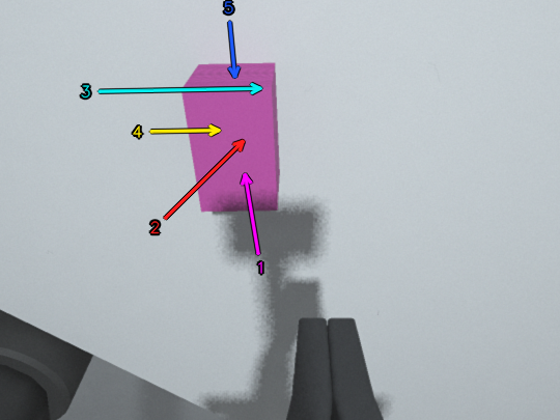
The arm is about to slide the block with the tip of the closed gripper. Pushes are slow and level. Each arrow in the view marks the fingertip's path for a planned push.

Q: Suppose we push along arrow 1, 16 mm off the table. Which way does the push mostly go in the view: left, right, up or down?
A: up

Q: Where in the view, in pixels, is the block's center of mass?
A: (238, 137)

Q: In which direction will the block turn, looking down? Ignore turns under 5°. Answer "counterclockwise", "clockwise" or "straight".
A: straight
